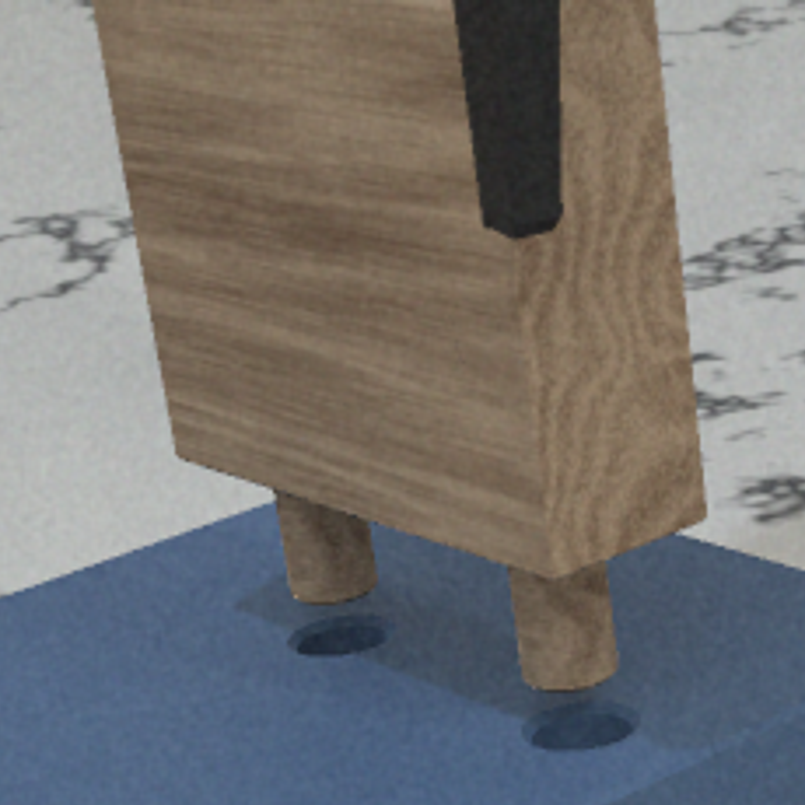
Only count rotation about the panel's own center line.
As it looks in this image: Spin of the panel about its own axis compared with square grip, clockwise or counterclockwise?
counterclockwise
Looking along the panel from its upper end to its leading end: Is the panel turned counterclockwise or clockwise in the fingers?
counterclockwise
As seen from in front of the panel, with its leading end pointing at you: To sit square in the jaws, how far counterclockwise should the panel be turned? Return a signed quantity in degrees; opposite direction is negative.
16.9
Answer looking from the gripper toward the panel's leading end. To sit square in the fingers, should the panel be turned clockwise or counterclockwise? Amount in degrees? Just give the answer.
16.9° clockwise
